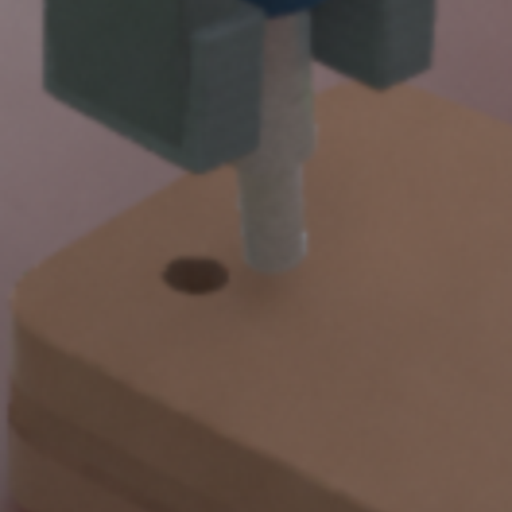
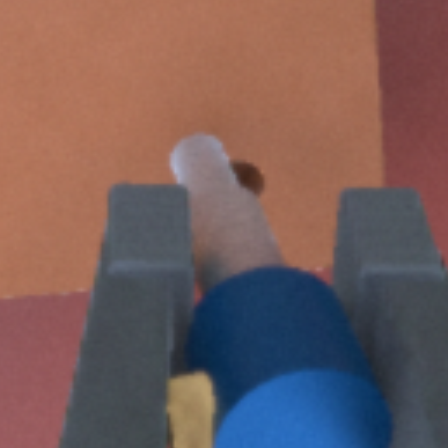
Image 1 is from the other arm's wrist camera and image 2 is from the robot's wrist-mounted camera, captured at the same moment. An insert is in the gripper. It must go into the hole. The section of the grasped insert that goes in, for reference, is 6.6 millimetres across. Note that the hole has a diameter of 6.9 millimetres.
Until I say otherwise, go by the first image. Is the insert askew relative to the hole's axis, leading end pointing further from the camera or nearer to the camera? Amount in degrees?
further, 6°

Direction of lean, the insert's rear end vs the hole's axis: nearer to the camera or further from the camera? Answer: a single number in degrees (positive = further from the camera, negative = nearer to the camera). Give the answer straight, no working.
-6

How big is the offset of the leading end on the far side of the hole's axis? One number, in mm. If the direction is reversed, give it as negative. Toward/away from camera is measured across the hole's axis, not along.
-0.4

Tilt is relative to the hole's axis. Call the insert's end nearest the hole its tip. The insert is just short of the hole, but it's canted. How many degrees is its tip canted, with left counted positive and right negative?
-6°

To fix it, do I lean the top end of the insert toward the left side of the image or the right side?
Right side

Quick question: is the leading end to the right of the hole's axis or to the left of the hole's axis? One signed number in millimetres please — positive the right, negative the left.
+8.0

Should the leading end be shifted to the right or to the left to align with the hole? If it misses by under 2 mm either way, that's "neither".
left
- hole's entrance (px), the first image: (195, 274)
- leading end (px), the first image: (274, 254)
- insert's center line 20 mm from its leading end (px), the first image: (264, 93)
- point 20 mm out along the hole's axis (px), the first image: (204, 104)
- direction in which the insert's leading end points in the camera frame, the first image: [0.03, 0.90, 0.44]
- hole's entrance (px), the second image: (236, 185)
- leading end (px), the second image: (197, 156)
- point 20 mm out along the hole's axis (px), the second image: (249, 283)
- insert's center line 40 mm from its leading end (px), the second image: (278, 375)
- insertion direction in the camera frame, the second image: [0.00, -0.39, 0.92]
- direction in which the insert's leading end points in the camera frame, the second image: [-0.15, -0.39, 0.91]
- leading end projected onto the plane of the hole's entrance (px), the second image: (196, 142)
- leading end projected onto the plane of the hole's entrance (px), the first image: (273, 280)
